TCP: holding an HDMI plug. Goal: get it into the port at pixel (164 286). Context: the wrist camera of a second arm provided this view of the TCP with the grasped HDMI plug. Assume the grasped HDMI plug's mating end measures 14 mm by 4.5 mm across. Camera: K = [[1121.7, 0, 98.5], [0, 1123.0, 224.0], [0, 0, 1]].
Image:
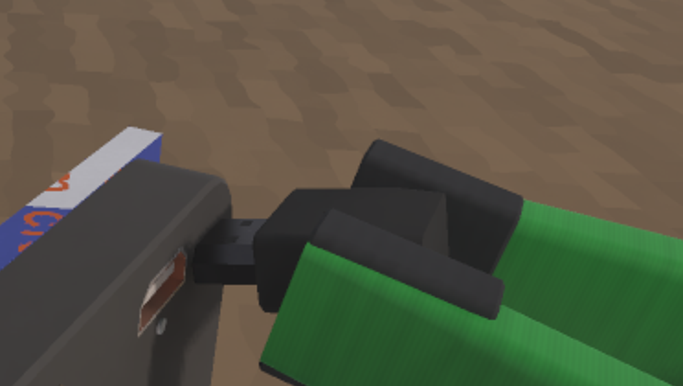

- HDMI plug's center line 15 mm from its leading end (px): (323, 248)
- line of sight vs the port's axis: 74°
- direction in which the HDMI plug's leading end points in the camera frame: [-0.90, 0.00, 0.44]
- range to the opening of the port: 13.3 cm

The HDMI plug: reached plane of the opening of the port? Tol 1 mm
yes
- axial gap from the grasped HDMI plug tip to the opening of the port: 0.1 cm
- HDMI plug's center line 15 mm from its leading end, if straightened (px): (322, 275)
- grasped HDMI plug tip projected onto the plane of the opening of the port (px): (204, 246)

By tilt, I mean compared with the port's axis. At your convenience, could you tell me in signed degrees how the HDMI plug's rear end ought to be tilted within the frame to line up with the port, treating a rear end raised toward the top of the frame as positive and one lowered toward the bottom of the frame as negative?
-13°

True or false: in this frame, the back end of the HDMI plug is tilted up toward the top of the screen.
True

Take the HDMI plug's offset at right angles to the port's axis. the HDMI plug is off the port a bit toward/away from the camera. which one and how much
away, 14 mm

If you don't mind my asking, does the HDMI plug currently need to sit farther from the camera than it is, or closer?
closer

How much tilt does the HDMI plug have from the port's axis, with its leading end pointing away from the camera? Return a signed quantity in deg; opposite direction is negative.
7

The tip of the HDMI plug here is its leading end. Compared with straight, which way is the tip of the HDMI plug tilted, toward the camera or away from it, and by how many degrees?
Away from the camera, 7°
